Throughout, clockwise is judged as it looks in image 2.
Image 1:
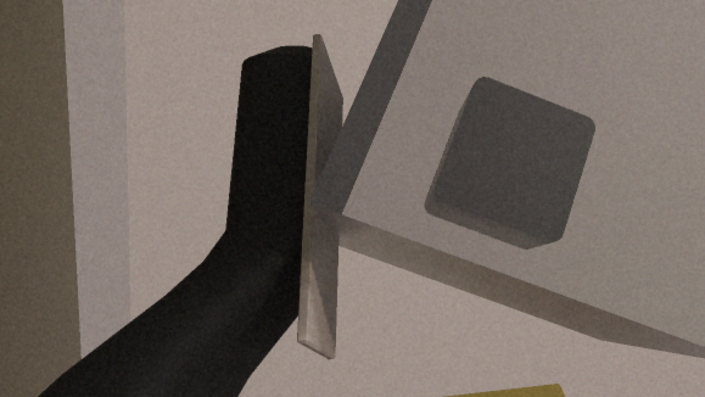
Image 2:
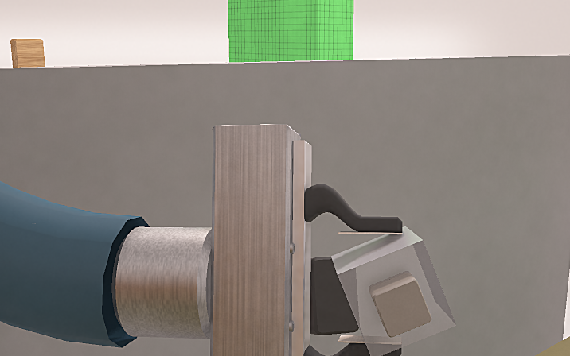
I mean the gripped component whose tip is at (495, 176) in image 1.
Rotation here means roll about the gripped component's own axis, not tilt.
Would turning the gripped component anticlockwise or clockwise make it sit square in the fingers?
clockwise
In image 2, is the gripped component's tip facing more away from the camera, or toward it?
toward
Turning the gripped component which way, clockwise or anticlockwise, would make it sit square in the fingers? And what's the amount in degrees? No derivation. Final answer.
clockwise, 23 degrees
